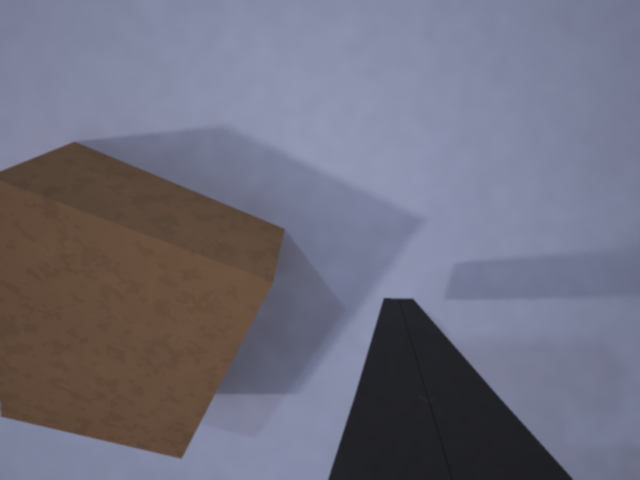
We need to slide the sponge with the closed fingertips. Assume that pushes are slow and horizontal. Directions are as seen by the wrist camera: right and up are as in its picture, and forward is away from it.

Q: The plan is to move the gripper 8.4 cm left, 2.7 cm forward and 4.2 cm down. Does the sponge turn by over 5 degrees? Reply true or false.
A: true

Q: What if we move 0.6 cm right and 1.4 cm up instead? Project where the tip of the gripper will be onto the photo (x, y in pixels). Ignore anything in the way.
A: (414, 272)

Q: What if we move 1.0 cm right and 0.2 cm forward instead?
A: (424, 314)

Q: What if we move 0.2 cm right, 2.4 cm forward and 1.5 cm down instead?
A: (385, 339)

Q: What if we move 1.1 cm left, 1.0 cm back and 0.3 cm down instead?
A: (363, 335)

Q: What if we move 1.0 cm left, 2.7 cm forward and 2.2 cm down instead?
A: (355, 354)

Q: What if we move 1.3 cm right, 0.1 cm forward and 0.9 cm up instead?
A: (432, 286)
